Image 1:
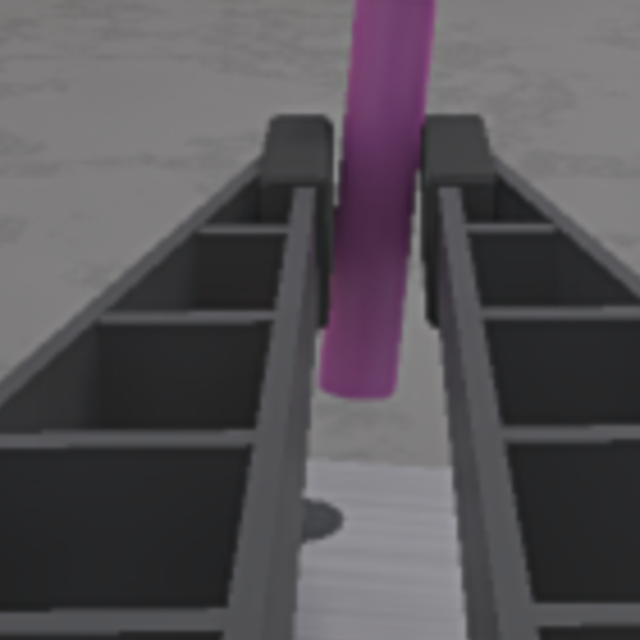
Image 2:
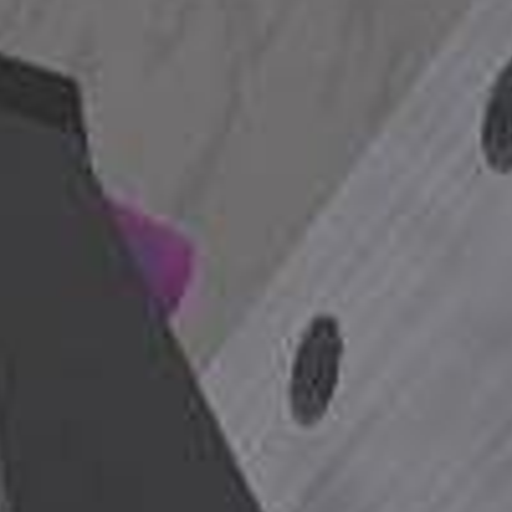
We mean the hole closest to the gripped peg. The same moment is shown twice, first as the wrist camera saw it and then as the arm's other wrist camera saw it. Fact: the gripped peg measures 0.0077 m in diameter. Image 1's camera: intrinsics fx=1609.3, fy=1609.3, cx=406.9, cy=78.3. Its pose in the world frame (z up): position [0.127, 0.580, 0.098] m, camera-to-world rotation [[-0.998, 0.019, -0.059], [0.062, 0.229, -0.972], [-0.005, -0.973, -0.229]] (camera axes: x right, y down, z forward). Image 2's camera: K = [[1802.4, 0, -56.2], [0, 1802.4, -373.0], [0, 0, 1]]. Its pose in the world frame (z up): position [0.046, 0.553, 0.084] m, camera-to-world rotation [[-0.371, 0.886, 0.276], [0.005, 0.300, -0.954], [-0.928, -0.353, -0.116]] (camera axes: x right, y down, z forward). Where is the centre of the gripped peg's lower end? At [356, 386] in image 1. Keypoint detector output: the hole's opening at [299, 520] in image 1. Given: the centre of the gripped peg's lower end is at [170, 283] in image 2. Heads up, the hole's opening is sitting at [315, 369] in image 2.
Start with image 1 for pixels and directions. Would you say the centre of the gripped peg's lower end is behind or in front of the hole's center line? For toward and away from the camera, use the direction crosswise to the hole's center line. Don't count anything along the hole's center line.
In front
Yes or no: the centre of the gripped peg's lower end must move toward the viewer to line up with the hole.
No
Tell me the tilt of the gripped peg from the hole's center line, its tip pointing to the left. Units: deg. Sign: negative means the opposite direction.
6
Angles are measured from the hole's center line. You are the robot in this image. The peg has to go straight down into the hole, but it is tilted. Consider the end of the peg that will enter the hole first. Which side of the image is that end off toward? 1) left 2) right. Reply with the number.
1
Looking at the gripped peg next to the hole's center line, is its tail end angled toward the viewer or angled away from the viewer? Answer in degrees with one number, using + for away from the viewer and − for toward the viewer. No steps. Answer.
4
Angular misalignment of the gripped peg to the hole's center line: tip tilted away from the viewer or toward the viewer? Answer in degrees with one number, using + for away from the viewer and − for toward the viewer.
-4
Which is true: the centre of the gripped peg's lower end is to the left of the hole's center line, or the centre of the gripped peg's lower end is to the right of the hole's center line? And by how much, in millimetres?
Right, 5.9 mm
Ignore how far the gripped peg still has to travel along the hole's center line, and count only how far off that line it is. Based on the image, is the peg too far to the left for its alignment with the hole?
No
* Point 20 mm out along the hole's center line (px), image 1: [295, 336]
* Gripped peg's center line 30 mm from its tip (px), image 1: [387, 83]
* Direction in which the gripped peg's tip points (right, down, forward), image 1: [-0.10, 0.98, 0.15]
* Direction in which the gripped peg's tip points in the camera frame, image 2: [0.88, 0.47, 0.07]
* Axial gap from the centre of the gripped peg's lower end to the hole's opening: 16.2 mm
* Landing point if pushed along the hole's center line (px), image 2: [357, 347]
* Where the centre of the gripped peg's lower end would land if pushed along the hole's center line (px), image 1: [358, 538]
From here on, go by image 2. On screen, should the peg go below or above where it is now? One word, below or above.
below
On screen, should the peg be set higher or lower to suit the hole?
lower
